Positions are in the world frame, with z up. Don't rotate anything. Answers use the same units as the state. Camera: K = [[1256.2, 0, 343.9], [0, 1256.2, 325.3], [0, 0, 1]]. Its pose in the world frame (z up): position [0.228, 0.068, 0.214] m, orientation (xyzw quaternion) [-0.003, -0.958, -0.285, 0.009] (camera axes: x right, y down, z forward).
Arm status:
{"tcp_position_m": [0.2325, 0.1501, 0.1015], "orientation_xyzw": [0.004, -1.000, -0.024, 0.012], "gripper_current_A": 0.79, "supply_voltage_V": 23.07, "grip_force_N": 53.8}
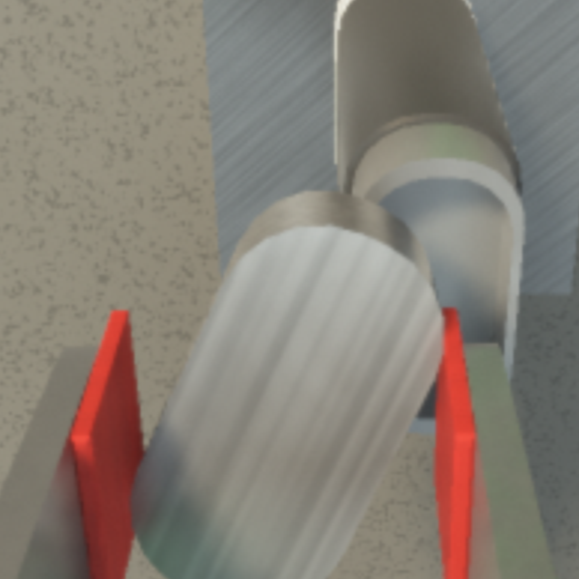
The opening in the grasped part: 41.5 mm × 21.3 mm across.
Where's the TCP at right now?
[0.2325, 0.1501, 0.1015]

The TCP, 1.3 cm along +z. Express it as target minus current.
[0.0000, 0.0000, 0.0130]

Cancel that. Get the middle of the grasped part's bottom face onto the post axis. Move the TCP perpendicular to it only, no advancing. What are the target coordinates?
[0.2145, 0.1498, 0.1015]
